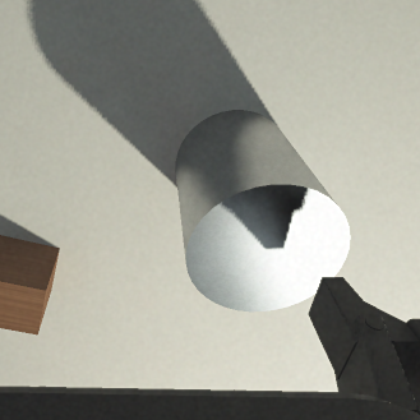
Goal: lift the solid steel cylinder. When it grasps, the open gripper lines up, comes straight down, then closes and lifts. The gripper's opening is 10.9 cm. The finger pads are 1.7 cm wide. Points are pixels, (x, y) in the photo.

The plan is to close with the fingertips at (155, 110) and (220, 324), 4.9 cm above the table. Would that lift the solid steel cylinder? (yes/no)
no
